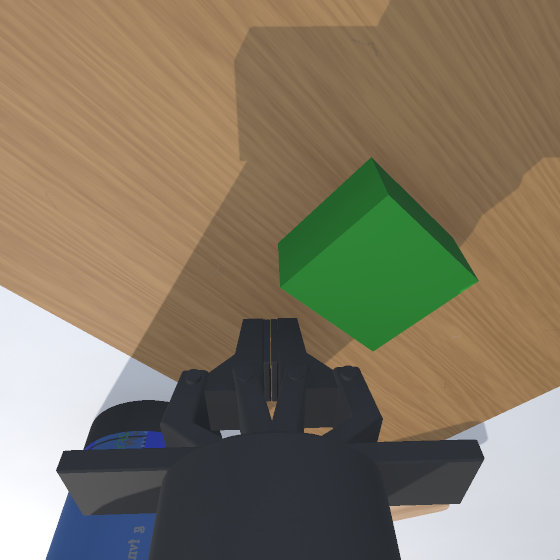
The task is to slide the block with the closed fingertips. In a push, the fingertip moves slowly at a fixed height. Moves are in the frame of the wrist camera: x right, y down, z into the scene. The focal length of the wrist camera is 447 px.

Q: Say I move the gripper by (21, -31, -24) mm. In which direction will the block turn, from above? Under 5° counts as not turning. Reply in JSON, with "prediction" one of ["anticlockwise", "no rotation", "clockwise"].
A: {"prediction": "clockwise"}

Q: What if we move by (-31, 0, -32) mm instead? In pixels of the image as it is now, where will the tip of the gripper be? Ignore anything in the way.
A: (156, 353)

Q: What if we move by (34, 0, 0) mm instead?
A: (368, 338)

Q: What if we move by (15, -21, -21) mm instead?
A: (318, 277)
